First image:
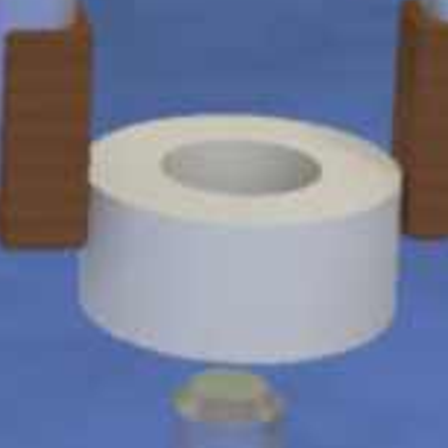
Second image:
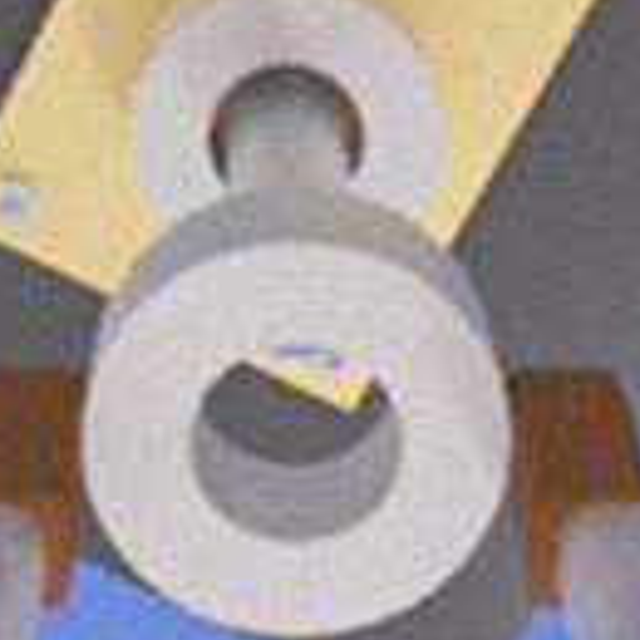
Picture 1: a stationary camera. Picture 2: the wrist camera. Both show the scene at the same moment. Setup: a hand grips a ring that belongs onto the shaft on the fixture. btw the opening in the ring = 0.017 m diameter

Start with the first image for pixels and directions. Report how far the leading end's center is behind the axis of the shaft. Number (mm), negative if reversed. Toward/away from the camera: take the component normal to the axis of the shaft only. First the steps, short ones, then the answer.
The first image: leading end at [236, 301], shaft at [229, 384]
The second image: leading end at [294, 373], shaft at [293, 303]
Let g be the gap along the axis, d the offset away from the first image's camera, and s the offset to the right in the first image
s ≈ 0.3 mm
In the first image it looks 8.7 mm out along the axis: 0.91 g + 0.41 d = 8.7
In the second image it looks 5.8 mm out along the axis: 0.35 g - 0.9 d + 0.24 s = 5.8
Solving: g = 10.6 mm, d = -2.3 mm
Answer: -2.3
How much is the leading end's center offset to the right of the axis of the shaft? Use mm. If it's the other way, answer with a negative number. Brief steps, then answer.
Leading end at [236, 301], shaft at [229, 384]
Gap along the axis ≈ 10.6 mm
Pushed straight on, it lands at [232, 393]
Its miss has a component of 3.1 px to the right
Scale that way ≈ 9.35 px/mm
Offset = 3.1 / 9.35 = 0.3 mm
Answer: 0.3
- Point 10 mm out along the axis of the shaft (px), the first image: [233, 298]
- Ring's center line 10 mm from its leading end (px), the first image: [239, 212]
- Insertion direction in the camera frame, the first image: [-0.02, 0.97, 0.26]
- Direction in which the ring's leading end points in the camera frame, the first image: [-0.02, 0.97, 0.26]
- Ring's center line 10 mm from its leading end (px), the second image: [295, 420]
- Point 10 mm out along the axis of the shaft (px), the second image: [295, 346]
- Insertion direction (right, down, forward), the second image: [0.00, -0.38, 0.93]
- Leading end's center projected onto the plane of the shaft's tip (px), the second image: [292, 327]
